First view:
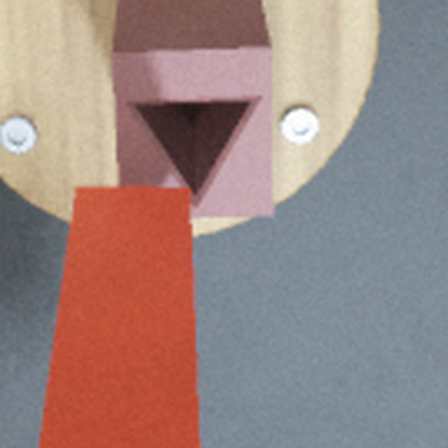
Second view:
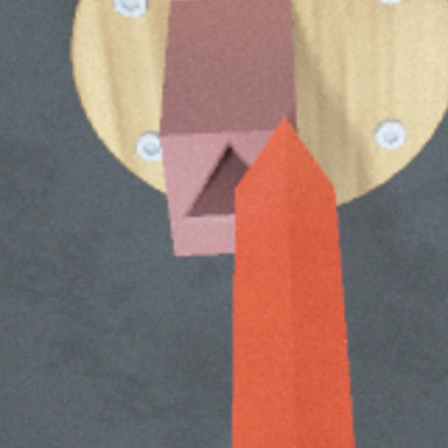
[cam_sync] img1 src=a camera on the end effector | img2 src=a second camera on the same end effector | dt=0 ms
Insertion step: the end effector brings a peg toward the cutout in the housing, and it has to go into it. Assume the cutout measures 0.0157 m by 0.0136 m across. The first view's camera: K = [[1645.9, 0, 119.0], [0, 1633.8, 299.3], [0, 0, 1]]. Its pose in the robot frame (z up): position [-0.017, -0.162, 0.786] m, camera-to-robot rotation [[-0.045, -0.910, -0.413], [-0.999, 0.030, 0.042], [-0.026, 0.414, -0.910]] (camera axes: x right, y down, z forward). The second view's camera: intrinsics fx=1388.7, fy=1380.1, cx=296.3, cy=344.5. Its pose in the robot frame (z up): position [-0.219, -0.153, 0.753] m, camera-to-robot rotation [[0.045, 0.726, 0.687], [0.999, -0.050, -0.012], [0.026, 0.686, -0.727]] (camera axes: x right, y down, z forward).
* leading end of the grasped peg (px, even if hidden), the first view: (132, 215)
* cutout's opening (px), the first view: (194, 136)
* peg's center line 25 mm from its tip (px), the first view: (128, 292)
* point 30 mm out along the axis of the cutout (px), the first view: (198, 218)
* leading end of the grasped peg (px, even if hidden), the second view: (285, 163)
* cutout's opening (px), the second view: (233, 194)
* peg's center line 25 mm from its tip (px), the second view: (288, 270)
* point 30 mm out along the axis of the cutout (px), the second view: (231, 323)
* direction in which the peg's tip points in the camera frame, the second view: [-0.03, -0.69, 0.73]
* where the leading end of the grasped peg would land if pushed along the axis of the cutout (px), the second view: (284, 143)
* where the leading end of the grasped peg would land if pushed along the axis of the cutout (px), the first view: (133, 202)
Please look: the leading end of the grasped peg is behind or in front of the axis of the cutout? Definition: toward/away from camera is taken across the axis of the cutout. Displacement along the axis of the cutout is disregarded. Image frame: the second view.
in front
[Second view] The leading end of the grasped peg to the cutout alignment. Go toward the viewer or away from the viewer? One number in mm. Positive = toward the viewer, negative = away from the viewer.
-10
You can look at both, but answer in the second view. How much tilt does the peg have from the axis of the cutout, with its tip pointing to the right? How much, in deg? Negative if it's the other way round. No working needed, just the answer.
0
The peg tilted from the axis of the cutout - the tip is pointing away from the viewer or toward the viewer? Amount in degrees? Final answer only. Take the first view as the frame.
0°
